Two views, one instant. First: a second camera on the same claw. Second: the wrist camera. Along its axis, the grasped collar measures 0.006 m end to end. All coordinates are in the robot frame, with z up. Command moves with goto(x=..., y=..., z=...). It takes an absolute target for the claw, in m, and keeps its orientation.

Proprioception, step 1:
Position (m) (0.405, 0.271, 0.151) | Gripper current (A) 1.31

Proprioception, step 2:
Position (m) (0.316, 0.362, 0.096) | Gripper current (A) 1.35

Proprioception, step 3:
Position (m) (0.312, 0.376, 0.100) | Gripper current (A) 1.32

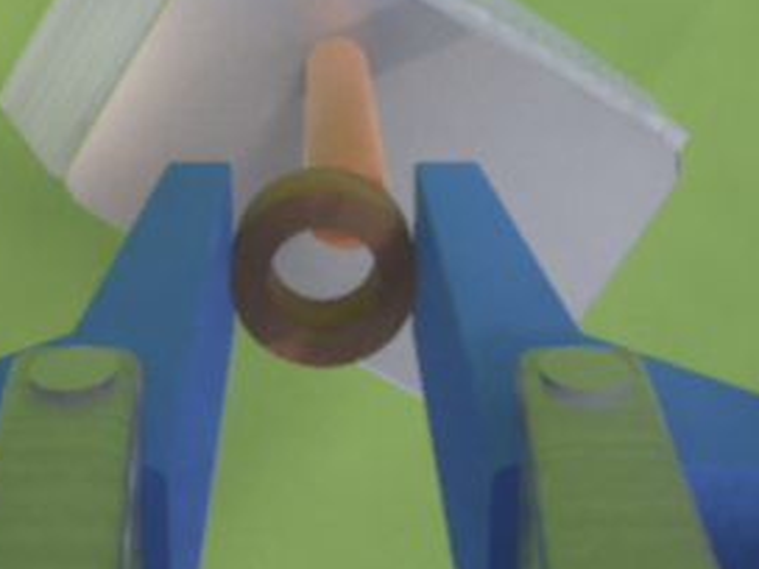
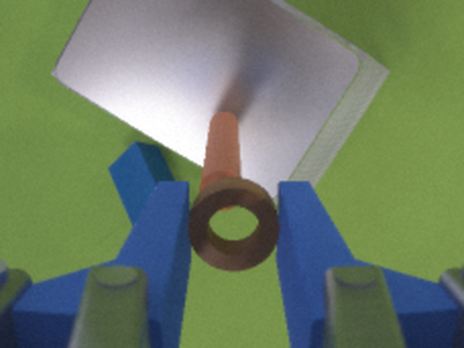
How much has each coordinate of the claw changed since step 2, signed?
(-0.004, 0.014, 0.004)
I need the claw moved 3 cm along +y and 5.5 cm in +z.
goto(x=0.312, y=0.406, z=0.155)
